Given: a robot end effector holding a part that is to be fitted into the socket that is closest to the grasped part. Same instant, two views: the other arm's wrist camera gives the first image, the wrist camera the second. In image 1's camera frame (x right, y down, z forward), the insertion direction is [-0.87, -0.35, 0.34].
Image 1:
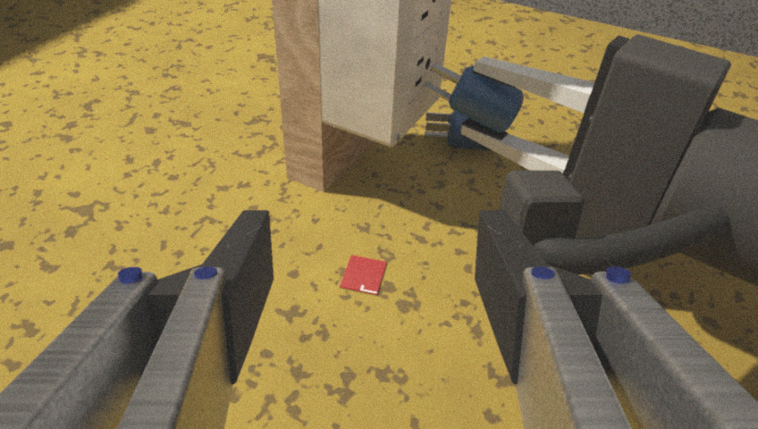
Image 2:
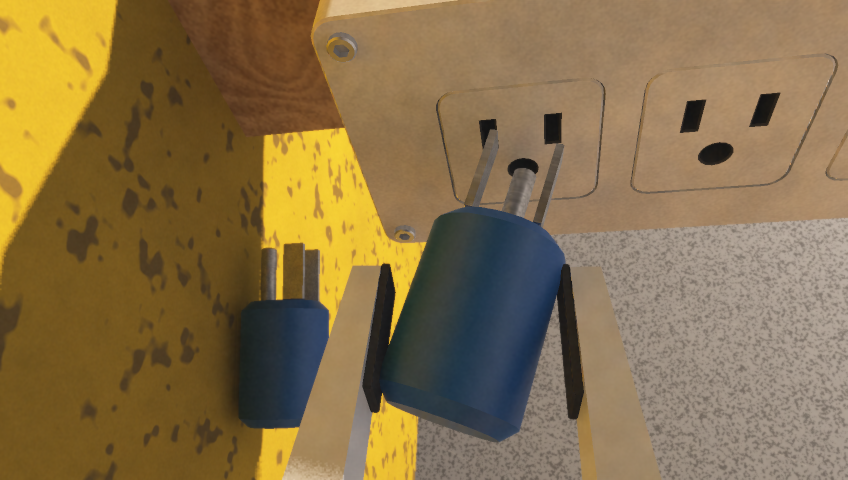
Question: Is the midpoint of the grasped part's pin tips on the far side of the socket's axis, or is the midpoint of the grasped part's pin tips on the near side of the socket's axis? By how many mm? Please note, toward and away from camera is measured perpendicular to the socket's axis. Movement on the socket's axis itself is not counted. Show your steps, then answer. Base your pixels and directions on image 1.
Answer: Image 1: tip at [429, 71], socket at [423, 68]
Image 2: tip at [526, 158], socket at [521, 149]
Let g be the gap along the axis, d the offset away from image 1's camera, and s the offset downward in image 1
s ≈ 0.6 mm
In image 1 it looks 3.8 mm out along the axis: 0.94 g + 0.35 d = 3.8
In image 2 it looks 0.8 mm across the axis (right is positive): -0.5 d - 0.87 s = 0.8
Solving: g = 5.0 mm, d = -2.6 mm
Final answer: near side, 2.6 mm
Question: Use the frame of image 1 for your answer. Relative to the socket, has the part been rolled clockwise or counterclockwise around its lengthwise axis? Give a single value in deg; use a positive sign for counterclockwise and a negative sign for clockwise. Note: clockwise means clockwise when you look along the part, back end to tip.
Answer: -5
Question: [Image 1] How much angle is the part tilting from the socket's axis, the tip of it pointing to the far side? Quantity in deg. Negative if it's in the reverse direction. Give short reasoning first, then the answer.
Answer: If it were straight, the part would be seen about 70° from end-on
It's seen about 90° from end-on
Its back end leans 90 - 70 = 20° to the far side, so its tip points to the near side
Final answer: -20
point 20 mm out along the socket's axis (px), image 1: [455, 77]
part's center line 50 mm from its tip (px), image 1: [509, 111]
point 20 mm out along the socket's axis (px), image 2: [526, 226]
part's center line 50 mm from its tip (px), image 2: [448, 402]
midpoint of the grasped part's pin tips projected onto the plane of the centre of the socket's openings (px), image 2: [525, 140]
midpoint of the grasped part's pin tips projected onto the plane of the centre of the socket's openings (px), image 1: [421, 68]
